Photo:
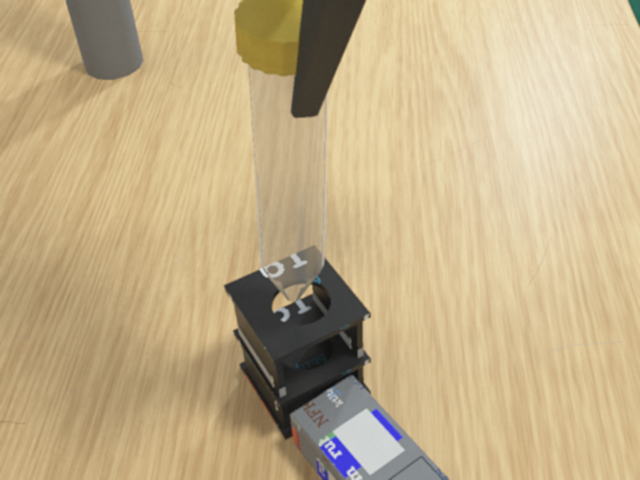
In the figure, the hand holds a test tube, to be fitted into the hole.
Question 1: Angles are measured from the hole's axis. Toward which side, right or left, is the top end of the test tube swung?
right
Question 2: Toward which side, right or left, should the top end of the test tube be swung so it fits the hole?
left
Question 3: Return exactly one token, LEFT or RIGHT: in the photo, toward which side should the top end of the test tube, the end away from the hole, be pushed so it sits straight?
LEFT
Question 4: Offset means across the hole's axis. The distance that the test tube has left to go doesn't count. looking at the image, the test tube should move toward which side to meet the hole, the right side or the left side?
the right side
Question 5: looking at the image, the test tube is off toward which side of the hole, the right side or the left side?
the left side
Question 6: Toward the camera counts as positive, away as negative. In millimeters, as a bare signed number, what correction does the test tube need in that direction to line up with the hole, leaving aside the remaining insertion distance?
-7.0
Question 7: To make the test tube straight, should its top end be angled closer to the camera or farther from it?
It should be angled farther from the camera.
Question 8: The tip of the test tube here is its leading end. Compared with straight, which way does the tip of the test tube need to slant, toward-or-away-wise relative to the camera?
Toward the camera
